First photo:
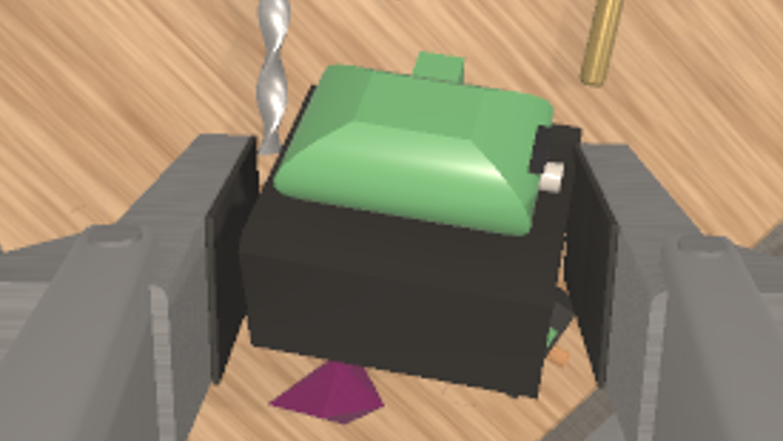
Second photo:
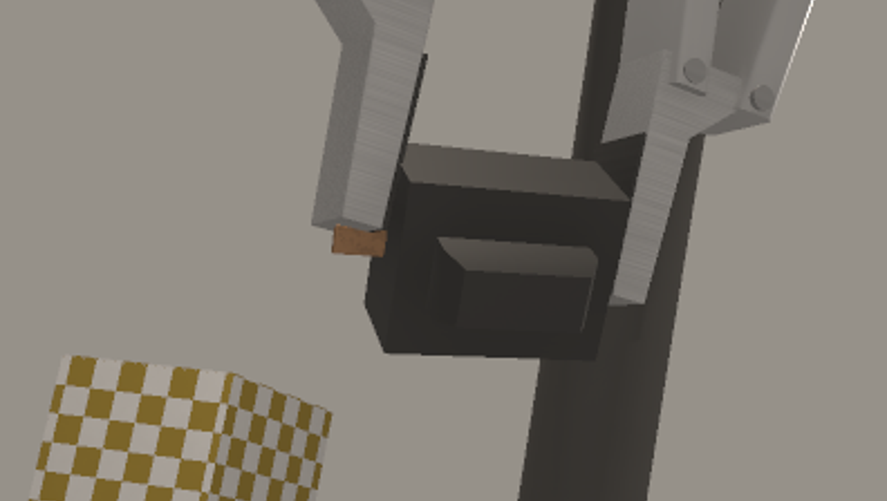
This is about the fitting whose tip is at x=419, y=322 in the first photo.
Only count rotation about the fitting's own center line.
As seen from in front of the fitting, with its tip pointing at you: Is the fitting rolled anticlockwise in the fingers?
Yes
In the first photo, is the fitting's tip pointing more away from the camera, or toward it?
Away
